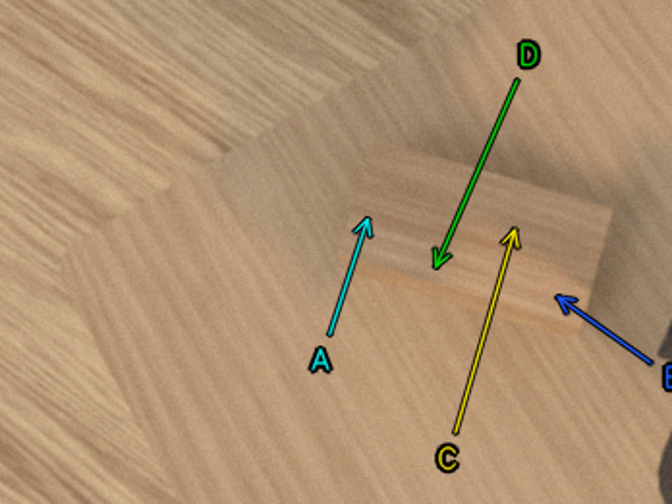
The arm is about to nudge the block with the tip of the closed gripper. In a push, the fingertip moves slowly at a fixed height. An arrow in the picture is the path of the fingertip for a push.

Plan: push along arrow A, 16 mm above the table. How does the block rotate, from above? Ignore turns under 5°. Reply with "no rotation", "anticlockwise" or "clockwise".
clockwise
